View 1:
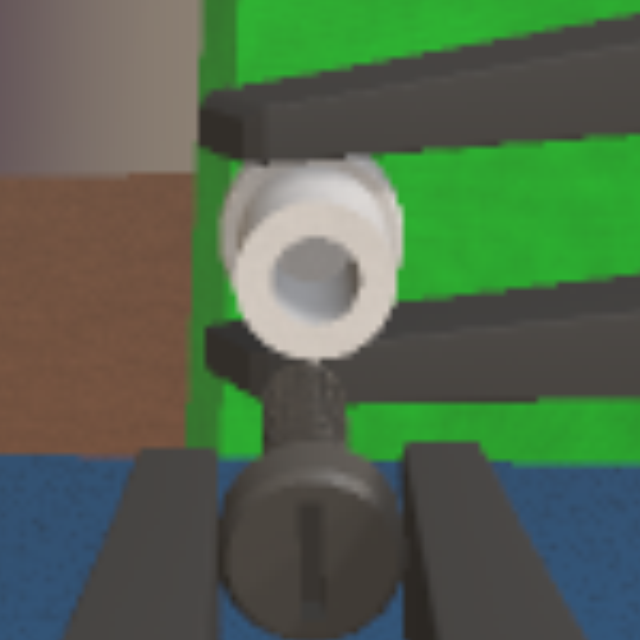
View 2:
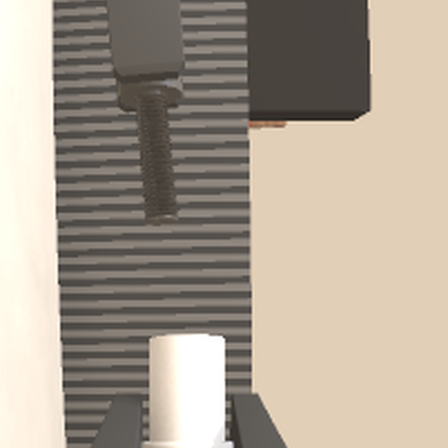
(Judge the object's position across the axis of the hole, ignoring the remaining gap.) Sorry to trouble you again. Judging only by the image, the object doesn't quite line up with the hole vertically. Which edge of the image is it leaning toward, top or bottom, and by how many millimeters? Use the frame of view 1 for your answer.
Bottom, 4.3 mm
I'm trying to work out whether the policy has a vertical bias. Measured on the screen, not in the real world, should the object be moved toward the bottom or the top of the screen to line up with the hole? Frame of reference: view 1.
Top
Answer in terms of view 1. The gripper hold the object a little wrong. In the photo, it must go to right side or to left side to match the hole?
Right side
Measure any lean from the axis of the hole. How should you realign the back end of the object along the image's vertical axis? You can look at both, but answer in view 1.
Tilt it up
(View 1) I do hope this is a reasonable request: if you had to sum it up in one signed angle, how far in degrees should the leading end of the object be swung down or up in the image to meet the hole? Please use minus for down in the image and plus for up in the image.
-5°
